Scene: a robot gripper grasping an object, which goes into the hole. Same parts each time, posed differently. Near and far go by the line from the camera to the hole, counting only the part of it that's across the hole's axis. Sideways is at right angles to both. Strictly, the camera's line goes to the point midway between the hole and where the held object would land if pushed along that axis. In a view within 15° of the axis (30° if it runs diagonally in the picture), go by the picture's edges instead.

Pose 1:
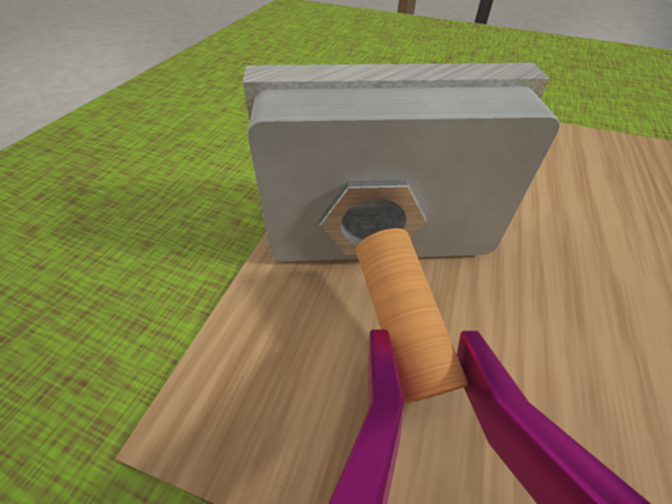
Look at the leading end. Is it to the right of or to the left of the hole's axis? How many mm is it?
2 mm right
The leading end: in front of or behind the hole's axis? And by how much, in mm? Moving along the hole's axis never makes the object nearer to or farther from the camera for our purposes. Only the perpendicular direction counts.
0 mm
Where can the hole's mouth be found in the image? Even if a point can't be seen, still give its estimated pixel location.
x=373, y=224

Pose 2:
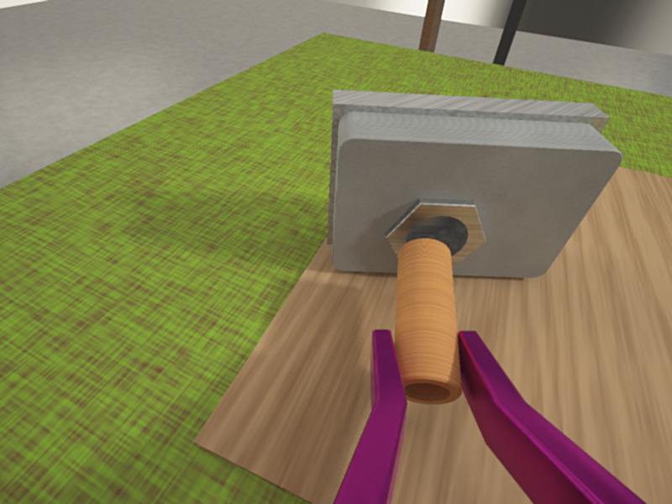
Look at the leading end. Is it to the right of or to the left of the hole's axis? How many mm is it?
6 mm left
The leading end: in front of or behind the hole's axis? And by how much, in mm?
2 mm in front
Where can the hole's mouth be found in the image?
x=436, y=239

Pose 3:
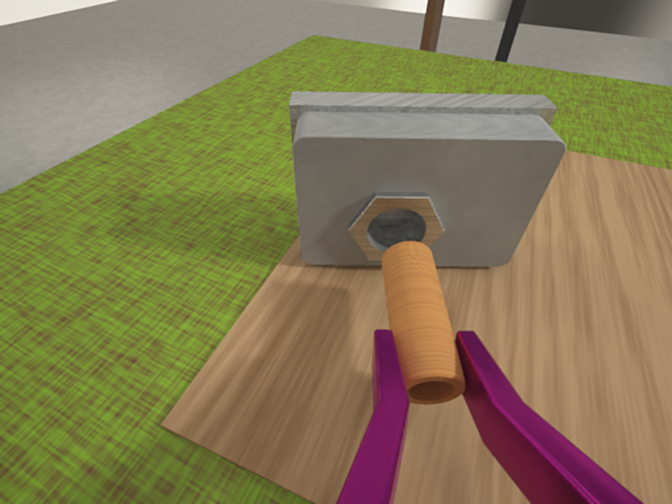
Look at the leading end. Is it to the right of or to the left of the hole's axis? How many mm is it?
2 mm right
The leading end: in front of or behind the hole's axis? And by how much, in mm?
1 mm behind
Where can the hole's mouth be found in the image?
x=396, y=231

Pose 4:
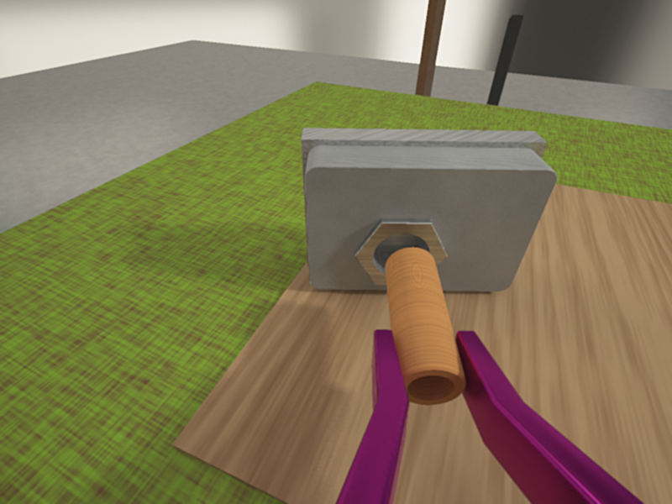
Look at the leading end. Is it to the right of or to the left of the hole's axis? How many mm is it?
3 mm right
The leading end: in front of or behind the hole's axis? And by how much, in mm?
6 mm in front
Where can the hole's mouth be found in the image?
x=401, y=256

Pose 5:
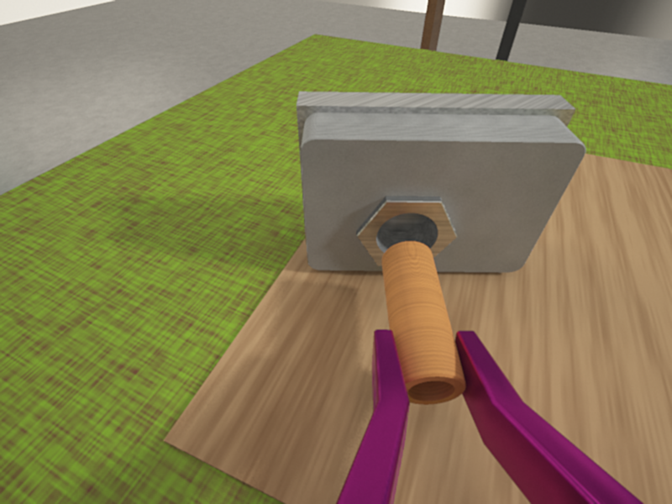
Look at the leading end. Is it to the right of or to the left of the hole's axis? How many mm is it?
2 mm left
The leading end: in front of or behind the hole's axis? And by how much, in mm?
2 mm behind
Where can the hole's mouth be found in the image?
x=407, y=237

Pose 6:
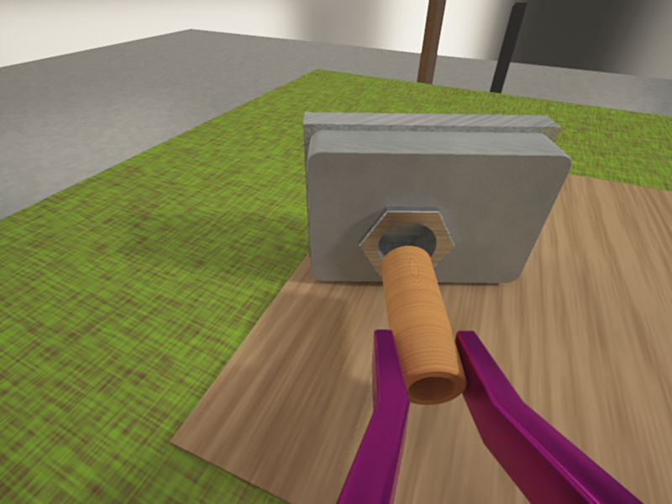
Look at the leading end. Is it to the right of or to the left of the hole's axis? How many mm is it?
2 mm left
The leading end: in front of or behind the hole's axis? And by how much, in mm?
1 mm in front
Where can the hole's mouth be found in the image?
x=407, y=246

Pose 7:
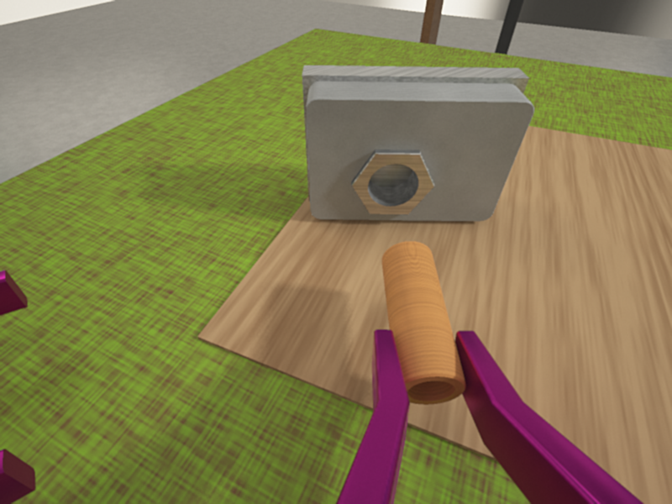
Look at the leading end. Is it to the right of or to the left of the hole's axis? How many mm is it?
0 mm
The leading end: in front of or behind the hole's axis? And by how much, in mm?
0 mm
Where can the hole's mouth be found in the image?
x=393, y=186

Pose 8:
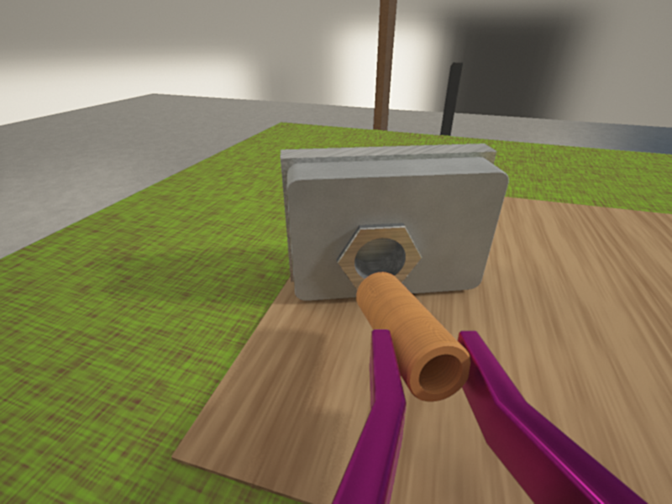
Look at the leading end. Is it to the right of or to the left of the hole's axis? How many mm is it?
6 mm left
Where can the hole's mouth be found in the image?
x=380, y=260
